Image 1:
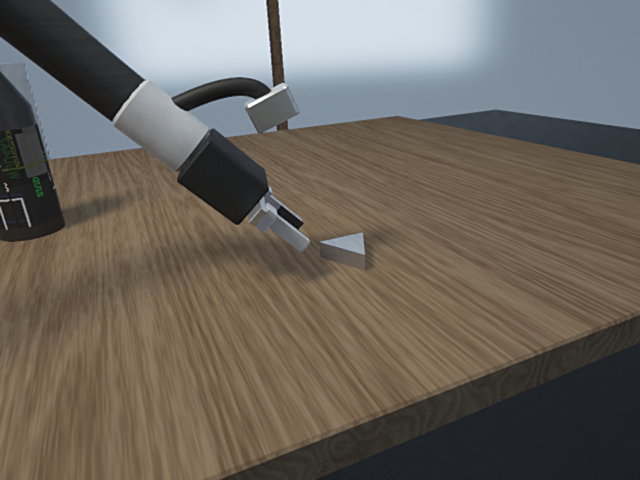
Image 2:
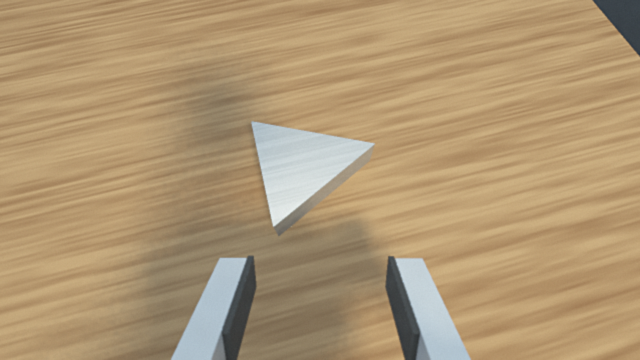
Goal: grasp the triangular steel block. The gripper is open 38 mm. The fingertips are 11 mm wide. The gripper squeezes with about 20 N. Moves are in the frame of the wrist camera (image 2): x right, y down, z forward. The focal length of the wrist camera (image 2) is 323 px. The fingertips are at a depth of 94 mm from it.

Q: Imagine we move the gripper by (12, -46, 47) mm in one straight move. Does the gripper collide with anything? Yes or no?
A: Yes

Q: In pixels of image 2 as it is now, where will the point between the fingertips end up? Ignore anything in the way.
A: (348, 135)

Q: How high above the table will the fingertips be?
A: 5 mm

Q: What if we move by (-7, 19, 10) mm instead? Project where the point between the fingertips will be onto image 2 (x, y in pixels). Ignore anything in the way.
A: (298, 320)

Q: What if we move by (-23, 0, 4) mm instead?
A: (245, 267)

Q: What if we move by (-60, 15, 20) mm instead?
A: (150, 298)

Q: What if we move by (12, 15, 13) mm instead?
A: (356, 304)

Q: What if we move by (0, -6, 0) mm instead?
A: (320, 251)

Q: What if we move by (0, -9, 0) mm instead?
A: (320, 240)
